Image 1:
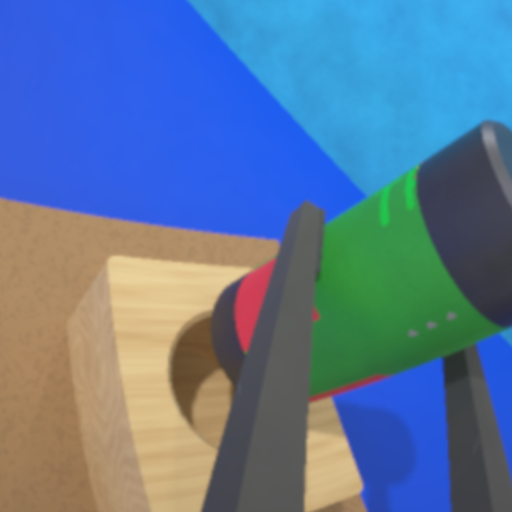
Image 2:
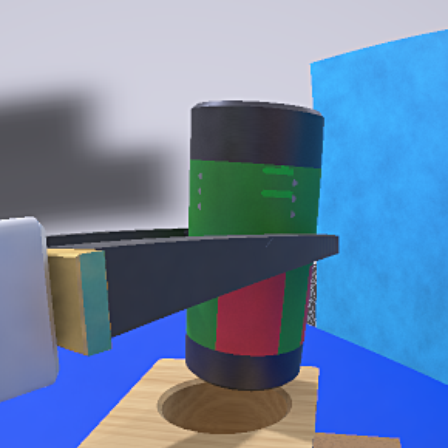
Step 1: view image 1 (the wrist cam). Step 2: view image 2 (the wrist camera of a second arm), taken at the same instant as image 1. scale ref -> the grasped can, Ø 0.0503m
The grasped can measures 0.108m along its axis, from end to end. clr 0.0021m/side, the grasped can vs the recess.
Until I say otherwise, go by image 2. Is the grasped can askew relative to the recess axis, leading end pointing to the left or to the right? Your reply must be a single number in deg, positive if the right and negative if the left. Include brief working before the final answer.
Leading end at (242, 365)
50 mm back along its center line: (250, 252)
If it were straight, that would be at (239, 251)
The difference has a component of 10.5 px to the right
At about 2.48 px/mm, that's 10.5 / 2.48 = 4.2 mm
Its rear end leans asin(4.2 / 50) = 5° that way, so its leading end points to the left
=> -5
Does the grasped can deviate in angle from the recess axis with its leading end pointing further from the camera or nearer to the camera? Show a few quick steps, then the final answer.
If it were straight, the grasped can would be seen about 69° from end-on
It's seen about 65° from end-on
Its rear end leans 69 - 65 = 4° nearer to the camera, so its leading end points further from the camera
=> Further
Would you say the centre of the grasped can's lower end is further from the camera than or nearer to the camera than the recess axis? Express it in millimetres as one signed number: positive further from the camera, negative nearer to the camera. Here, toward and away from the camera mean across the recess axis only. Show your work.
Image 2: leading end at (242, 365), recess at (224, 401)
Image 1: leading end at (266, 343), recess at (242, 381)
Let g be the gap along the axis, d the offset away from image 2's camera, and s the offset to the right in image 2
s ≈ 8.0 mm
In image 2 it looks 15.2 mm out along the axis: 0.9 g + 0.43 d - 0.01 s = 15.2
In image 1 it looks -8.0 mm across the axis (down is positive): -0.99 d + 0.12 s = -8.0
Solving: g = 12.7 mm, d = 9.1 mm
=> +9.1
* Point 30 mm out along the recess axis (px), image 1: (288, 356)
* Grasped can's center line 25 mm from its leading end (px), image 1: (314, 321)
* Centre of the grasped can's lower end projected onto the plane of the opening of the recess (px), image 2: (242, 392)
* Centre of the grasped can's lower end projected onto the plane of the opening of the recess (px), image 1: (249, 353)
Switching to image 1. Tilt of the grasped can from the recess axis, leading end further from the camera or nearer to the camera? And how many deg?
4° nearer
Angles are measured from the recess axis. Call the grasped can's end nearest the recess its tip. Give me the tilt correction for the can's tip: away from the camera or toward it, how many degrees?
Away from the camera, 4°
